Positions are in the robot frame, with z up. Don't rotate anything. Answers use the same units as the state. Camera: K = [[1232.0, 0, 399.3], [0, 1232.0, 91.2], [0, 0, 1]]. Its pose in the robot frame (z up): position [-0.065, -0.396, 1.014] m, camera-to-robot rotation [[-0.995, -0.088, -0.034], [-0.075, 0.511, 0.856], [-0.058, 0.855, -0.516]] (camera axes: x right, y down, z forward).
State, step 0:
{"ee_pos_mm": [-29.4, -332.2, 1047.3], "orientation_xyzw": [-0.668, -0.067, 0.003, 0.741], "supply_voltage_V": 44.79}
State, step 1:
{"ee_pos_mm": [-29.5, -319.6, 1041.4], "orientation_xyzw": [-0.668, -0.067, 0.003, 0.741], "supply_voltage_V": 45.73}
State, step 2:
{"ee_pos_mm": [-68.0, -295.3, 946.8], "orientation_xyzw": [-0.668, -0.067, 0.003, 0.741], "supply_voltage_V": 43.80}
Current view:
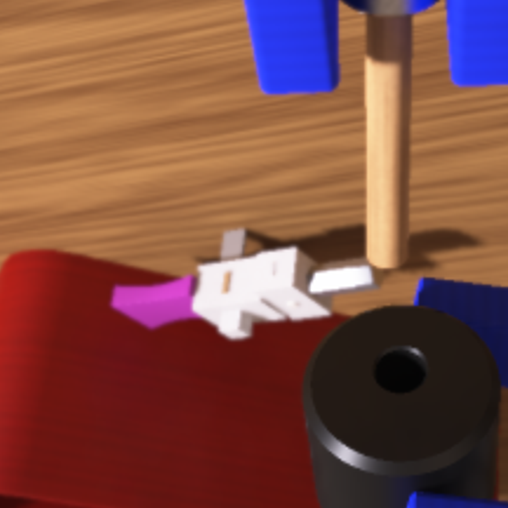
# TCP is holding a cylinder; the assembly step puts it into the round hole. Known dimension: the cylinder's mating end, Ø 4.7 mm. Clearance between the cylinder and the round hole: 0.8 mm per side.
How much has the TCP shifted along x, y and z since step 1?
[-38.5, 24.3, -94.6]
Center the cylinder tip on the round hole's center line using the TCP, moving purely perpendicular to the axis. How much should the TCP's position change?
[-1.0, -0.6, 1.6]
